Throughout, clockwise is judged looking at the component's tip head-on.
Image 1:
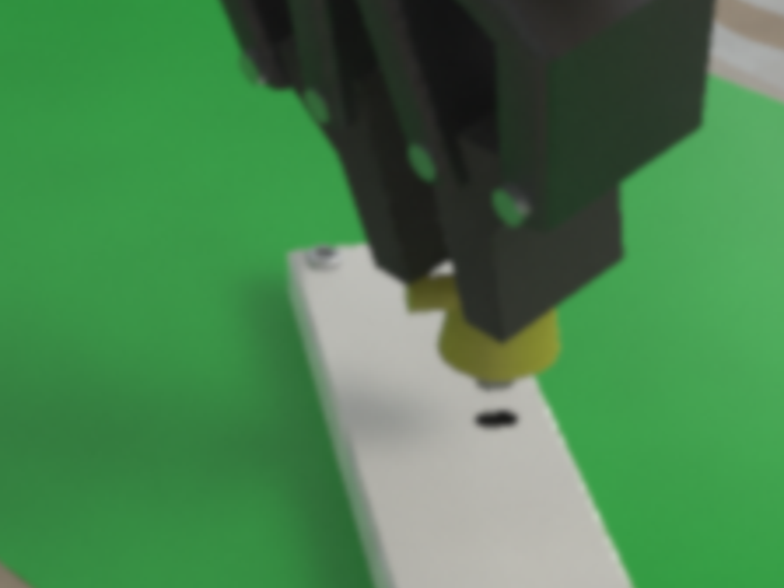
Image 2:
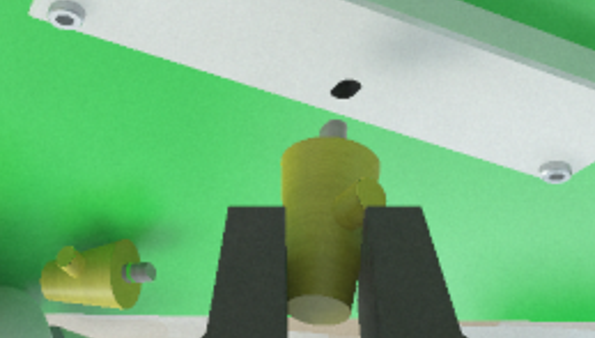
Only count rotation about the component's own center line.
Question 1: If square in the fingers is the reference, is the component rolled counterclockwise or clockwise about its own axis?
Counterclockwise
